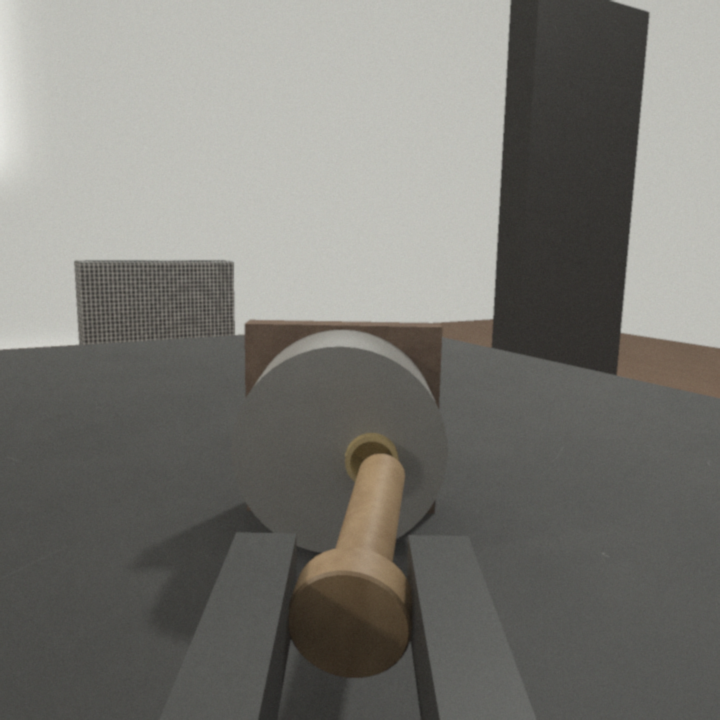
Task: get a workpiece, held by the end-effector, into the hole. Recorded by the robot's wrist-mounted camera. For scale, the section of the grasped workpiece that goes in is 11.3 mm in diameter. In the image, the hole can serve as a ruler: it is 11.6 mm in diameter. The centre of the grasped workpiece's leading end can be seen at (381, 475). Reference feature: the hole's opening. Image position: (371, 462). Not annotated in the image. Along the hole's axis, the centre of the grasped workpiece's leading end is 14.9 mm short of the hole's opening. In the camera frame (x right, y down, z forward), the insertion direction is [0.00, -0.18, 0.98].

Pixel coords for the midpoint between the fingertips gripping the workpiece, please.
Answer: (351, 567)
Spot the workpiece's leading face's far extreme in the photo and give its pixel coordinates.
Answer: (383, 496)
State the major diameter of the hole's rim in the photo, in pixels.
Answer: 44
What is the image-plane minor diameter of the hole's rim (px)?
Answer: 41
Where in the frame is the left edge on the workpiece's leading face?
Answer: (358, 475)
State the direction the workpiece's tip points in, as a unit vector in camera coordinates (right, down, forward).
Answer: [0.13, -0.28, 0.95]
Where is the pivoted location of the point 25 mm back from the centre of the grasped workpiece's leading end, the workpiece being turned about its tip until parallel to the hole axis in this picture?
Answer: (386, 518)
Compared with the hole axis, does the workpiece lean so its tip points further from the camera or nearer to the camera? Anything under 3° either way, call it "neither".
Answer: Nearer
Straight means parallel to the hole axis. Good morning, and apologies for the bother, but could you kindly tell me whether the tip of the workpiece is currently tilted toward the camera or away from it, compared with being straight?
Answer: Toward
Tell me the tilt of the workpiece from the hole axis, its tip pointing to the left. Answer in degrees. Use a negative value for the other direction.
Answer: -8
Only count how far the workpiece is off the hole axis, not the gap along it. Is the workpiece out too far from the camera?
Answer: No
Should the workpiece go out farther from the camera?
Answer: Yes
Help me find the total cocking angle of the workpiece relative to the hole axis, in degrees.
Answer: 10
